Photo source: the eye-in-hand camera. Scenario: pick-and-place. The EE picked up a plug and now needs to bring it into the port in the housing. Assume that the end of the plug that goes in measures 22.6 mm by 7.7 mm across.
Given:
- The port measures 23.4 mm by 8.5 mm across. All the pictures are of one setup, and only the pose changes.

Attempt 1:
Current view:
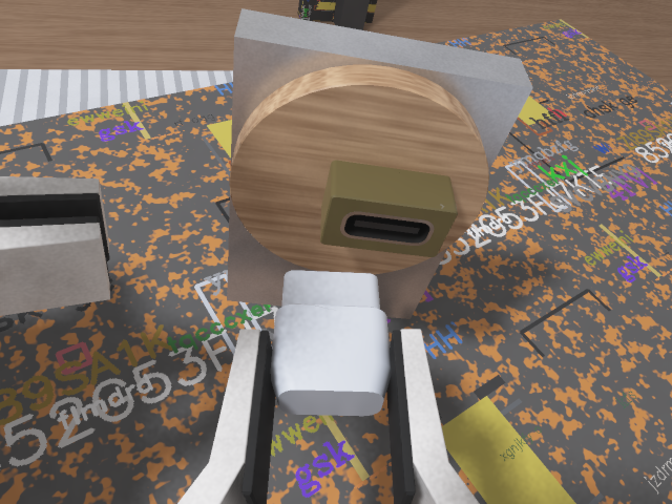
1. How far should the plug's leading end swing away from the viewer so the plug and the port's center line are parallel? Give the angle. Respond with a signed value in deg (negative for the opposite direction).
-3
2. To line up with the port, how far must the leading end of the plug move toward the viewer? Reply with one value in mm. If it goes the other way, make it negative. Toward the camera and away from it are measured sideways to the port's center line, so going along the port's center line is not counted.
-4.5
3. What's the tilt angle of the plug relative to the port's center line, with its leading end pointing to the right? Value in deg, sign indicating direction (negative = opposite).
-1
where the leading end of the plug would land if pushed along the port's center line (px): [331, 219]
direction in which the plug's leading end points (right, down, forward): [-0.01, -0.73, 0.68]

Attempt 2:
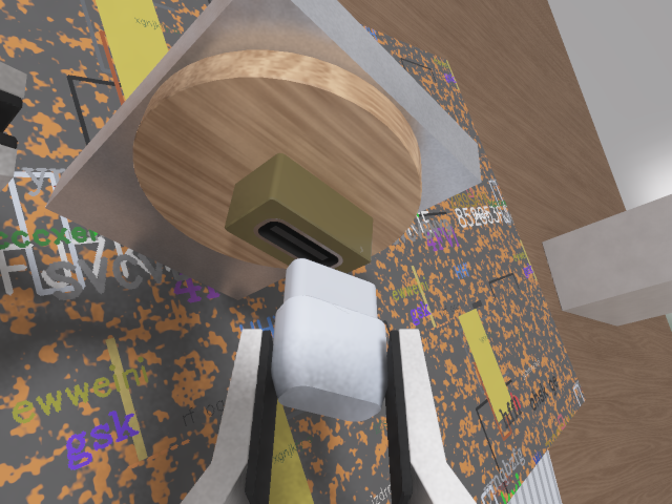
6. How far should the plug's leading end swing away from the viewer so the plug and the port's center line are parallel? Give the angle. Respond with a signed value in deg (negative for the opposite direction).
-7
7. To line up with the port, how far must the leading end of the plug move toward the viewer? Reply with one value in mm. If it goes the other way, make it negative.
-2.2
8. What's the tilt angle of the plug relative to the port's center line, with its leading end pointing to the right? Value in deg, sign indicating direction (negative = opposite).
-4
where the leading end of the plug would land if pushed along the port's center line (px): [335, 245]
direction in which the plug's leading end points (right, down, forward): [0.00, -0.76, 0.65]

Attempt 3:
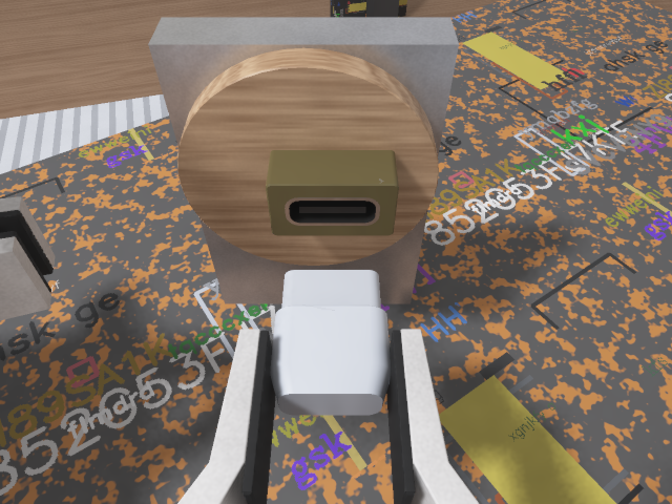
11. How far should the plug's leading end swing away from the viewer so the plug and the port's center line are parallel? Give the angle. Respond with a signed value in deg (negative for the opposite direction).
0
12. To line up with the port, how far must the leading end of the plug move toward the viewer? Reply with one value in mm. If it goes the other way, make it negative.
0.0
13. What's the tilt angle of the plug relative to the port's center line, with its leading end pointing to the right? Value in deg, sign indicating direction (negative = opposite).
0
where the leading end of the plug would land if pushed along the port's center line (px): [332, 212]
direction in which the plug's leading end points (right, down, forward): [0.00, -0.76, 0.65]

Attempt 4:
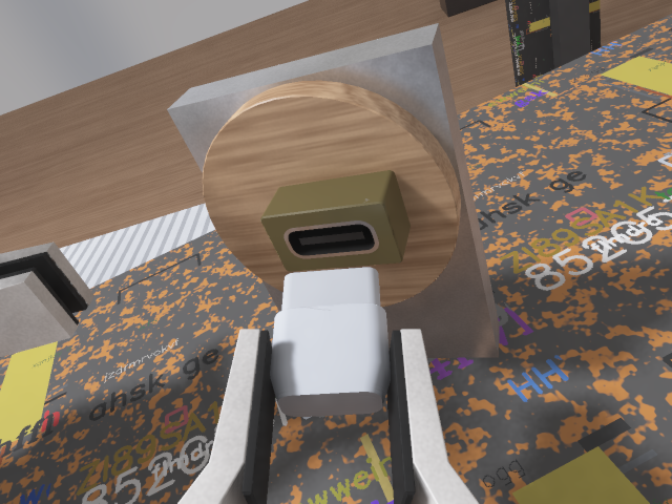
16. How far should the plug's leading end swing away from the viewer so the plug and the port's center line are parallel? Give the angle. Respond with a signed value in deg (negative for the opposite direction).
3
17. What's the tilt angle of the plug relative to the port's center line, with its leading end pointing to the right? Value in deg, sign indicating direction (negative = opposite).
-16
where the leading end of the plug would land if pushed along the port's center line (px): [344, 245]
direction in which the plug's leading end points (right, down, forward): [0.00, -0.76, 0.65]

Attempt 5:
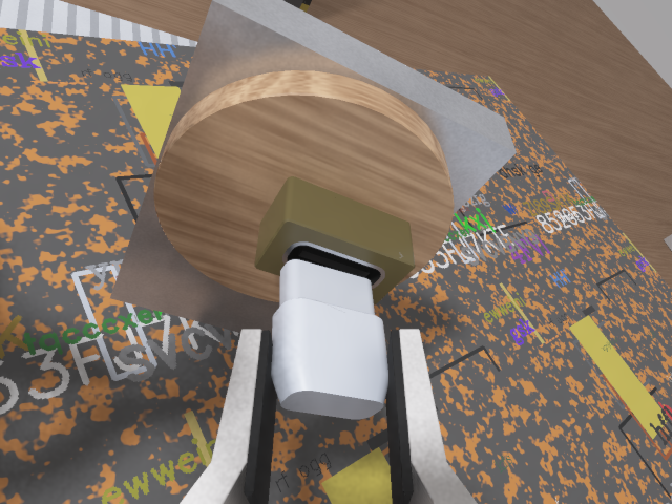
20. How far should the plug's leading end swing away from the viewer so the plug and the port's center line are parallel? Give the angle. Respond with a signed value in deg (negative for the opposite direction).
2
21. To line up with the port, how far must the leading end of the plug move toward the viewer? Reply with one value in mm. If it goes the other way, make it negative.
1.7
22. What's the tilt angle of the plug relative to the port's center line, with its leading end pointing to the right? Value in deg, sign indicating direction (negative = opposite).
-3
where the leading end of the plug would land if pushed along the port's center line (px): [326, 271]
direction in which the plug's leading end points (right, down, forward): [-0.06, -0.78, 0.62]
